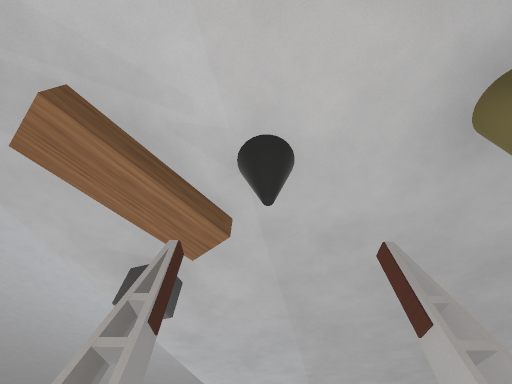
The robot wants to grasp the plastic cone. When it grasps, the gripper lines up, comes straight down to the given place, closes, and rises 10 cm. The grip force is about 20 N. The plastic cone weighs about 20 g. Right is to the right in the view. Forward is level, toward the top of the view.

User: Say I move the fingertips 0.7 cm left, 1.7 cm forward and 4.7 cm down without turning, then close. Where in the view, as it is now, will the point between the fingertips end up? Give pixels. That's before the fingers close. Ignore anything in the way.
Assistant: [263, 164]

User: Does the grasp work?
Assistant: No.

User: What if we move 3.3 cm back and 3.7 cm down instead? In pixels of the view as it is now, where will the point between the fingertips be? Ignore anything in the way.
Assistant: [273, 238]

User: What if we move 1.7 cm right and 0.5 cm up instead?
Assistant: [320, 257]

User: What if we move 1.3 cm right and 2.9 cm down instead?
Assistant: [300, 207]

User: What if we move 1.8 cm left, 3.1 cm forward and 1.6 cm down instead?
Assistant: [241, 171]

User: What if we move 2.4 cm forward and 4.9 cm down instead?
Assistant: [276, 151]

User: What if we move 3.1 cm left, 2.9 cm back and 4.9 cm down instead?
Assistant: [228, 220]

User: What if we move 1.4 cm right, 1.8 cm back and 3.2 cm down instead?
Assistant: [297, 227]

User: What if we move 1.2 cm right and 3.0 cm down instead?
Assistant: [297, 206]
